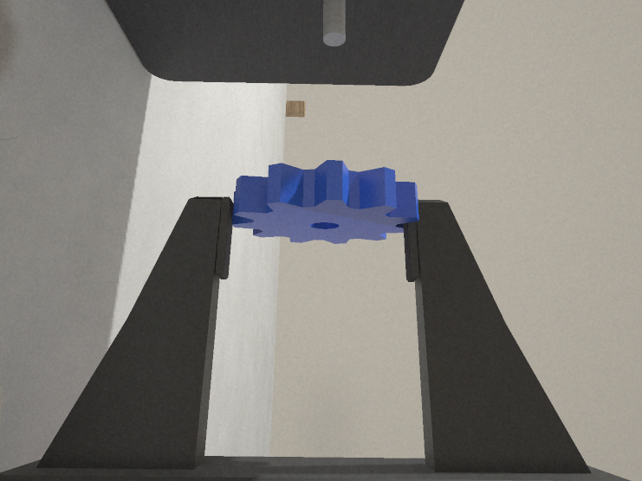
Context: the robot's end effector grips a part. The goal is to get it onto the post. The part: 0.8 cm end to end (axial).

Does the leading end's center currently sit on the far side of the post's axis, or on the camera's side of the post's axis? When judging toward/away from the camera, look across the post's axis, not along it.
Camera's side

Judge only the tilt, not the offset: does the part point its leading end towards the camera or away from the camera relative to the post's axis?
Towards

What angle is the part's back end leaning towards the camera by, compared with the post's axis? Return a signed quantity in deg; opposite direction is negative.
-1.7

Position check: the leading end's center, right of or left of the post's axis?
Left

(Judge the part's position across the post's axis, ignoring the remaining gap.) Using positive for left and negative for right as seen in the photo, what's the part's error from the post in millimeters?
+2.0 mm
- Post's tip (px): (334, 39)
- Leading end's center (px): (325, 192)
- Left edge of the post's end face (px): (322, 39)
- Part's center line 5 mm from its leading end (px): (324, 213)
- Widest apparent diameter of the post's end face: 22 px
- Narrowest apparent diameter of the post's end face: 14 px
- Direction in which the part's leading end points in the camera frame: [0.01, -0.95, 0.33]
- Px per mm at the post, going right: 3.8
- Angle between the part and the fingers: 3.0°
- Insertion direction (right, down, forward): [0.01, -0.94, 0.35]
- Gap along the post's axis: 42.7 mm
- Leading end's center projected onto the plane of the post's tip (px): (326, 37)
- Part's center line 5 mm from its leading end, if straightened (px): (324, 213)
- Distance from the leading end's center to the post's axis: 2.2 mm
